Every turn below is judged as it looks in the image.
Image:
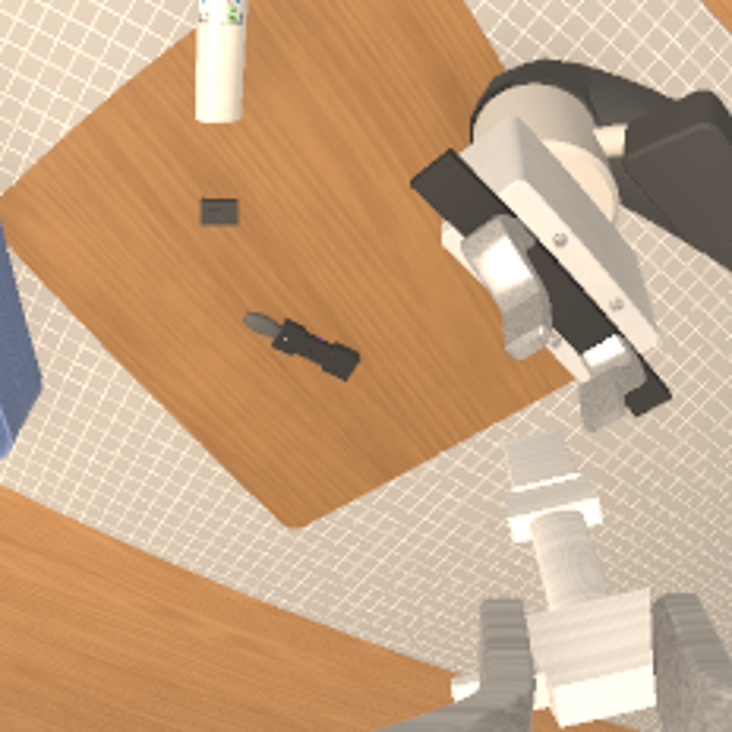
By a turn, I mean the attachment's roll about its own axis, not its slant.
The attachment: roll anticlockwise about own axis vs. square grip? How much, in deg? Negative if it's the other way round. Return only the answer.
14
